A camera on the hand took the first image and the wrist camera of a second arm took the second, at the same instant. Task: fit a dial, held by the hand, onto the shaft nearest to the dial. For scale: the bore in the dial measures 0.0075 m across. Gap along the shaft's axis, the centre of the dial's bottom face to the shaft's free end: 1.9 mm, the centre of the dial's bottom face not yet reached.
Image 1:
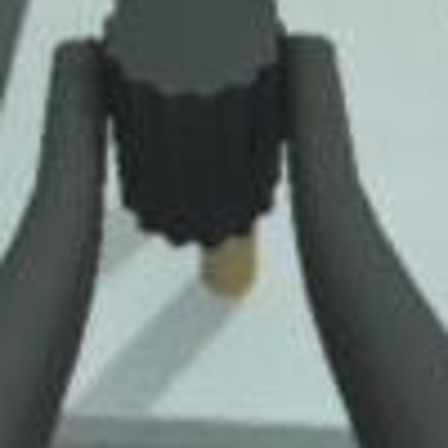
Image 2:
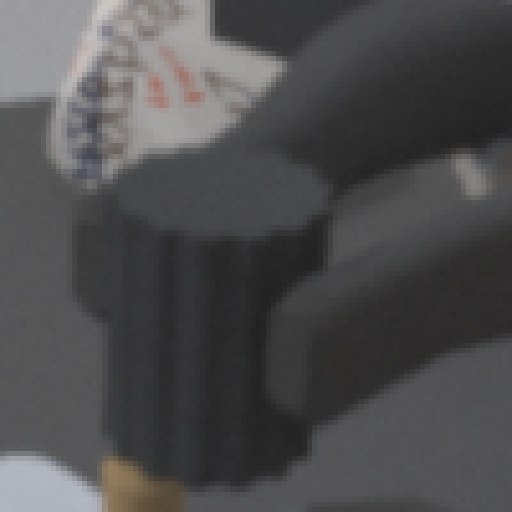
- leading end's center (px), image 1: (198, 176)
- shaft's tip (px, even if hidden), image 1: (227, 153)
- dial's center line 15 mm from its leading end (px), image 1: (195, 82)
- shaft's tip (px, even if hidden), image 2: (144, 455)
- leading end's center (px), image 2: (209, 432)
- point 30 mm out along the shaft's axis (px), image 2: (151, 133)
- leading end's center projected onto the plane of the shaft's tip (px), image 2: (208, 451)
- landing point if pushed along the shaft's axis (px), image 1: (198, 187)
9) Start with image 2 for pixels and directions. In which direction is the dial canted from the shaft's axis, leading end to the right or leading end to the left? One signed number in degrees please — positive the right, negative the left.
-0.2
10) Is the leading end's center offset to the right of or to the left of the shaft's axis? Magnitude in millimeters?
5.6 mm right
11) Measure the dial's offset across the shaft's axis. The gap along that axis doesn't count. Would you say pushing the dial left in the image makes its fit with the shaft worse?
No
